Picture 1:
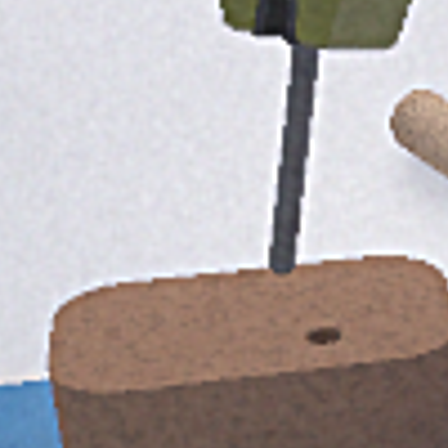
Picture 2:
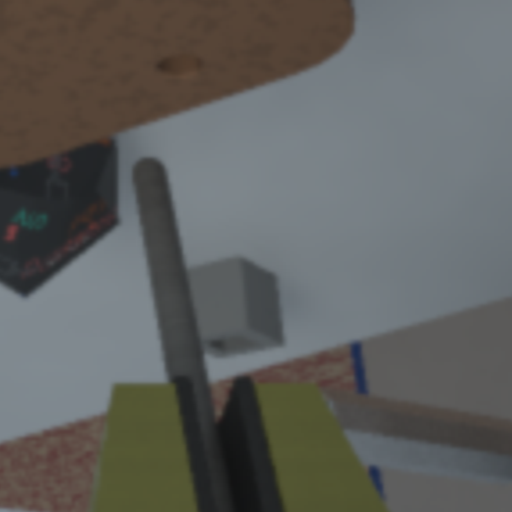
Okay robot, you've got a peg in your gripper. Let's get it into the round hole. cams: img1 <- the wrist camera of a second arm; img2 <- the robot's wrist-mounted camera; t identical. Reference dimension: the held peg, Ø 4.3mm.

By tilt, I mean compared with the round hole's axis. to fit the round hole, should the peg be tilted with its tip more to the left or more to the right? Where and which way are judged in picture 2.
right
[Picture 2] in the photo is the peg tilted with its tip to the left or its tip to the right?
left
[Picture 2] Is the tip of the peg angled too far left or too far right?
Too far left
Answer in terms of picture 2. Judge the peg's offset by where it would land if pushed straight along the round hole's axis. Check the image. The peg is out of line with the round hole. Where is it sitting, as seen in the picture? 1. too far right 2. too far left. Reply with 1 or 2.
2
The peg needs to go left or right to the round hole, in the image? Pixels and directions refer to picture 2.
Right
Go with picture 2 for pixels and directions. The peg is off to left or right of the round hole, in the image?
Left
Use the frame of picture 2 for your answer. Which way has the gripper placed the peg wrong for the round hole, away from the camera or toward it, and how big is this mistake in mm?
Away from the camera, 3.1 mm.
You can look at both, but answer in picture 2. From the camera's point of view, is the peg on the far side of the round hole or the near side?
The far side
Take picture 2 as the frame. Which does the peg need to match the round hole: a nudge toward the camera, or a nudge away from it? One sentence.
It needs a nudge toward the camera.
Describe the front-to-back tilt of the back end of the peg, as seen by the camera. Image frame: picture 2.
Leaning toward the camera
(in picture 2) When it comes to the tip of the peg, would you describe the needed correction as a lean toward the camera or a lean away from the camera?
Toward
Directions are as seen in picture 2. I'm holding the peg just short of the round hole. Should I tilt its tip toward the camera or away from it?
Toward the camera.
